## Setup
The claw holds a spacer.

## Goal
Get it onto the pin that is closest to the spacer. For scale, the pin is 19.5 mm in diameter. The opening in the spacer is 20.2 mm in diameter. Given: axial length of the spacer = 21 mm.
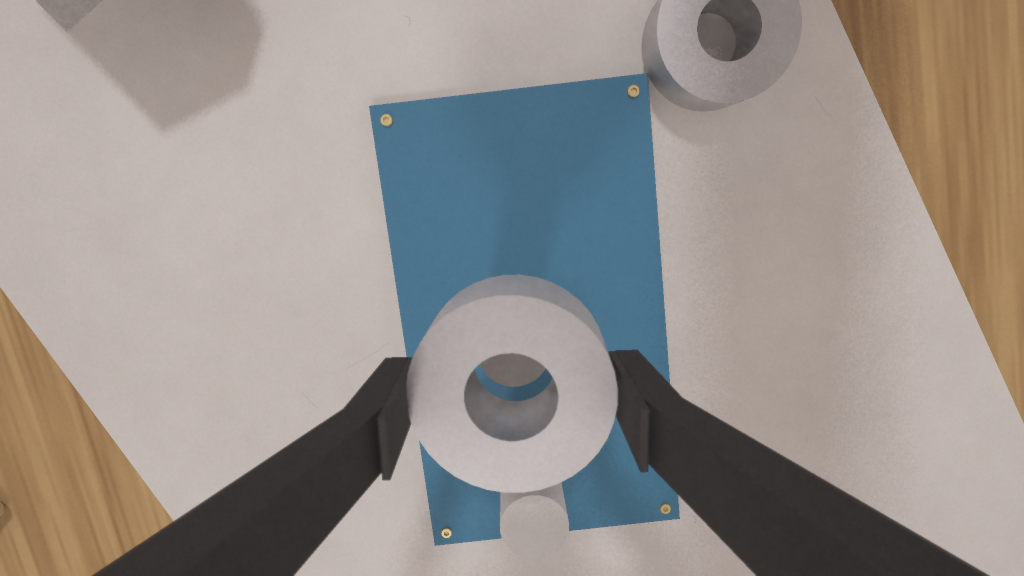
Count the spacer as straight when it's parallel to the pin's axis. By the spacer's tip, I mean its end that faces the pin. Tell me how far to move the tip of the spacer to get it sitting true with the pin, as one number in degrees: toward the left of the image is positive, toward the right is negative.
3°

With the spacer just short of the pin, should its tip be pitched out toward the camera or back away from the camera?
Back away from the camera

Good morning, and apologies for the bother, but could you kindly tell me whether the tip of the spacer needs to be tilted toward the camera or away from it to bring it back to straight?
Away

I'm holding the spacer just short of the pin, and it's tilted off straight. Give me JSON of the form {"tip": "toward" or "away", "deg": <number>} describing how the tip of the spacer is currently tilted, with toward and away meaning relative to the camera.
{"tip": "toward", "deg": 3}
